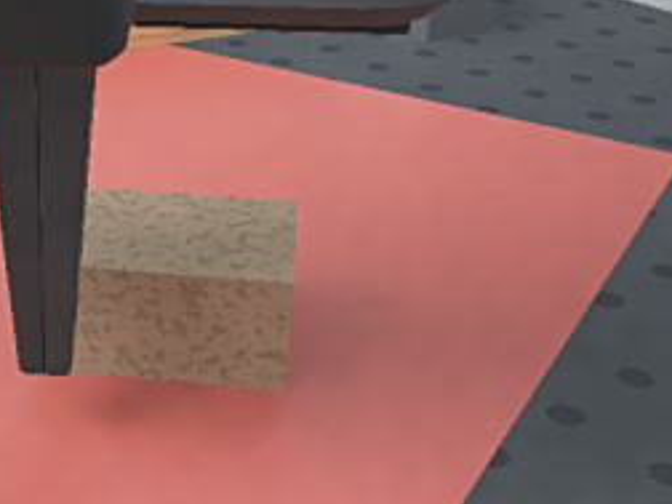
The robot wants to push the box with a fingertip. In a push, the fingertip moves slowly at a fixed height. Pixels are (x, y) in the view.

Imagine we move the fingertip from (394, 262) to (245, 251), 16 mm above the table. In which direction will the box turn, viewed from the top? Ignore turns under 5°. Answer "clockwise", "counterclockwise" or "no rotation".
counterclockwise
